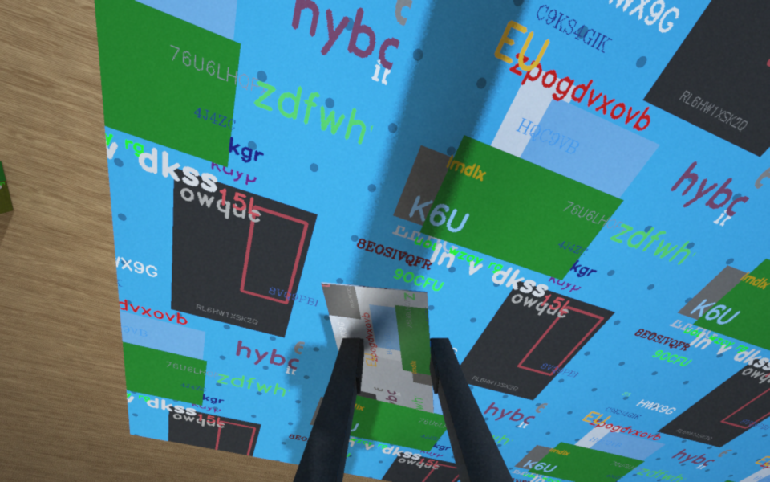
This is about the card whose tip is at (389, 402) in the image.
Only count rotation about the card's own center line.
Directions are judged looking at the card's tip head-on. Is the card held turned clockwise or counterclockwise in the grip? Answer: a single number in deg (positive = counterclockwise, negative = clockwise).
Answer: 17
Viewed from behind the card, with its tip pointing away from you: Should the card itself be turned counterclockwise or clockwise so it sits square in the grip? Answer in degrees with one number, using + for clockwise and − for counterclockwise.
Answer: -17
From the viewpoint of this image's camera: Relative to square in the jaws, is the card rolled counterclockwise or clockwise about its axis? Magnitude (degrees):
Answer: clockwise, 17°
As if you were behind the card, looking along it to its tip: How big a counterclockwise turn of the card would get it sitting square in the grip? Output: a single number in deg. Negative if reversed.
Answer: 17
